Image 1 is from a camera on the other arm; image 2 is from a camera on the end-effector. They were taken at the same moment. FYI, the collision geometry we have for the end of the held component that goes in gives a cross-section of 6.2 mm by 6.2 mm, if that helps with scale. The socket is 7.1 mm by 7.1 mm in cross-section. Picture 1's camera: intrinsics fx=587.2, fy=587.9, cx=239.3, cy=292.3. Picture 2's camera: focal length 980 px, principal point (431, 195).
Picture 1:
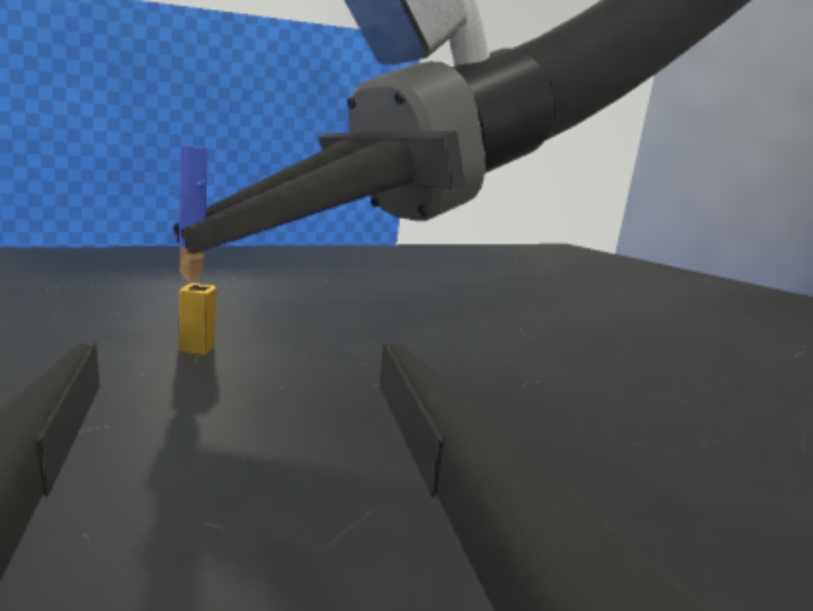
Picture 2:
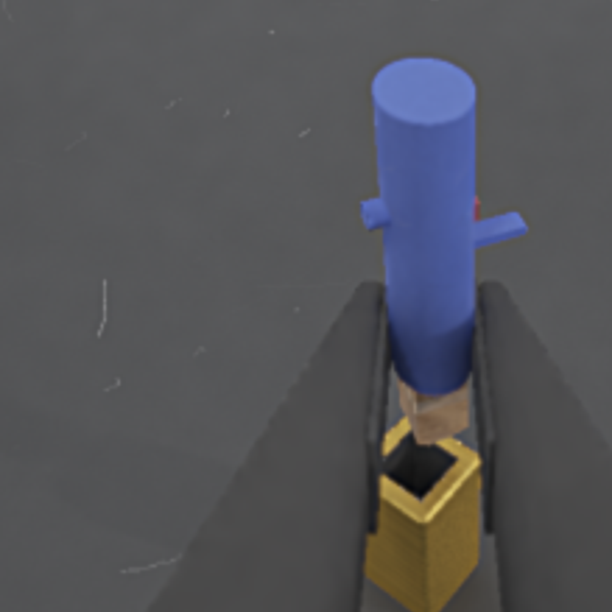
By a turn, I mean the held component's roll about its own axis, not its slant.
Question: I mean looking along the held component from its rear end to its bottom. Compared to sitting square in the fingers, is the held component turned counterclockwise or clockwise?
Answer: Counterclockwise

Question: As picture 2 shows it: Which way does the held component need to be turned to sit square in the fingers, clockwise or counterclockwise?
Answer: Clockwise
